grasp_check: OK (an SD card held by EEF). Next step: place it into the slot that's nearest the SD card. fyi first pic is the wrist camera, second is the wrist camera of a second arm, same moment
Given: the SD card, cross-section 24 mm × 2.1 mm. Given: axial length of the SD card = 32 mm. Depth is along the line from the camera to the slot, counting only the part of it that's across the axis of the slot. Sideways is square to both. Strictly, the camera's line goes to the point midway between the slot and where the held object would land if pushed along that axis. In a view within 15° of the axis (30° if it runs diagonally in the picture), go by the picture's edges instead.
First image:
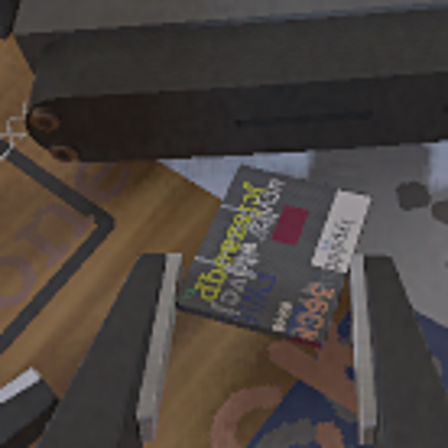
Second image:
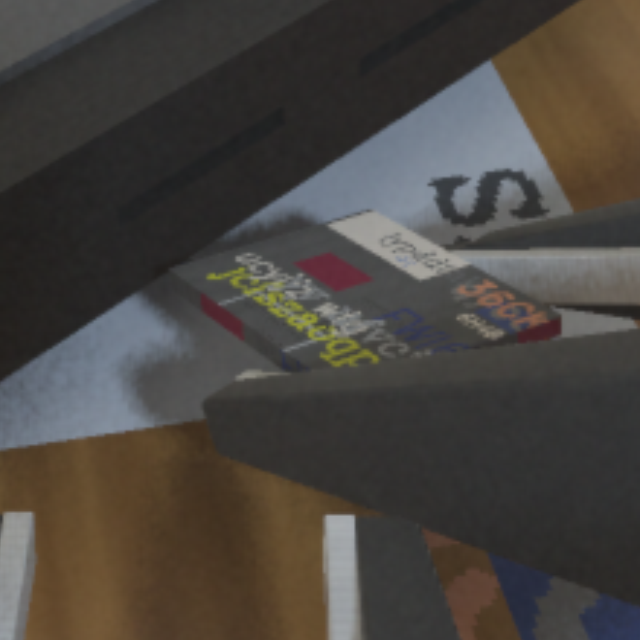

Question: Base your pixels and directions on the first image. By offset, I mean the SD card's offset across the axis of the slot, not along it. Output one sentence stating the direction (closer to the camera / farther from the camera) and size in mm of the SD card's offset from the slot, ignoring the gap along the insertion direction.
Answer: The SD card is 5 mm farther from the camera.
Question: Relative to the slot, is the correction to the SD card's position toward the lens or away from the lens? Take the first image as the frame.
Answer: Toward the lens
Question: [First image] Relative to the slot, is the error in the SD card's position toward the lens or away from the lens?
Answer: Away from the lens
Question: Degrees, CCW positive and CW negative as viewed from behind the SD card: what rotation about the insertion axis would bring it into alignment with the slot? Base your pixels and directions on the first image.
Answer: 7°
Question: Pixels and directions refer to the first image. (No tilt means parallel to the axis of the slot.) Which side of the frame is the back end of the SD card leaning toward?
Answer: Left
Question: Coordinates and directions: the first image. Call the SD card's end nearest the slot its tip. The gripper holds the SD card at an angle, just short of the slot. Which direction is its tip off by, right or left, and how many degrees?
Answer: Right, 16 degrees
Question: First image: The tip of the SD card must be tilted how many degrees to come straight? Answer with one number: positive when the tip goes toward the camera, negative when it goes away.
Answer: +12°
